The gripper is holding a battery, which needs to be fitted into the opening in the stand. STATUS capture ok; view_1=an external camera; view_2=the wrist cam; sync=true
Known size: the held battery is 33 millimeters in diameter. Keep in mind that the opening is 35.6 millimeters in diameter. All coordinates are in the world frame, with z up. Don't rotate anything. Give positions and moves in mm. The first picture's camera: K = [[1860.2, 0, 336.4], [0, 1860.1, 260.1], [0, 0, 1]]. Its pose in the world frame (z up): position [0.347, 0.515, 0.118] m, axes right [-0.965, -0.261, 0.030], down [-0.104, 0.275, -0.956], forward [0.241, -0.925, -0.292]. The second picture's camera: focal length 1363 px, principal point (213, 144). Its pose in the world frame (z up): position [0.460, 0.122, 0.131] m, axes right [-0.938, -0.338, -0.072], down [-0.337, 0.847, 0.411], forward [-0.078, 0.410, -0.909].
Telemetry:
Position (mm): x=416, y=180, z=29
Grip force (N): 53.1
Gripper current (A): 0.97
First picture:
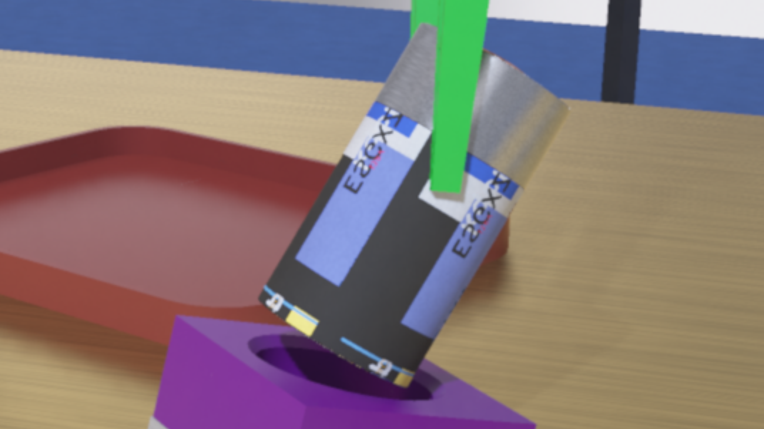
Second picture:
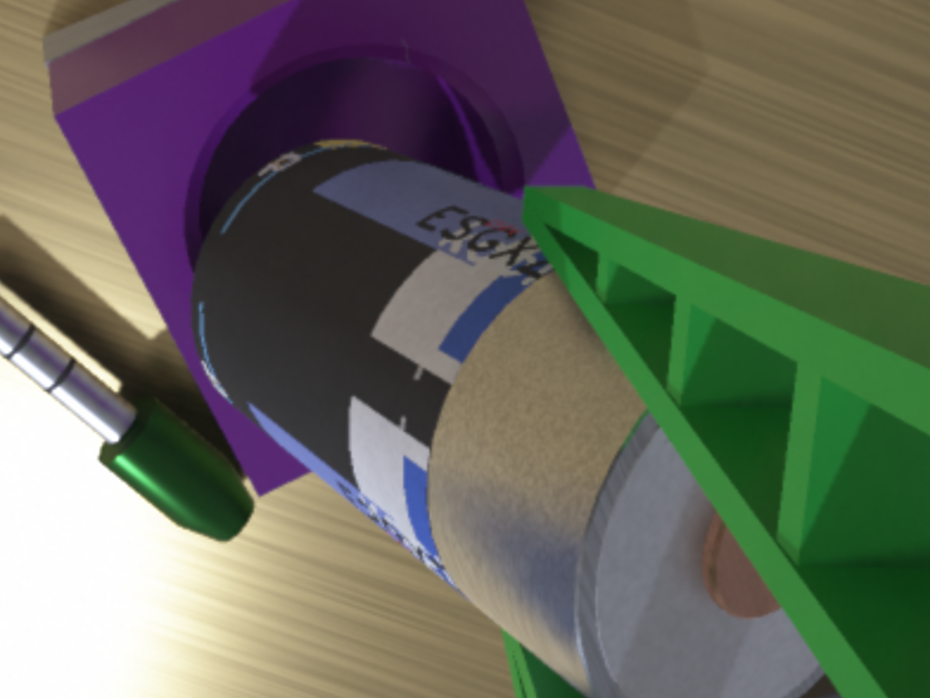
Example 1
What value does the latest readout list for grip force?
53.1 N

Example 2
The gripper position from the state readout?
x=416, y=180, z=29

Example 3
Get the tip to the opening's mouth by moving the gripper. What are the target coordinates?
x=414, y=174, z=22
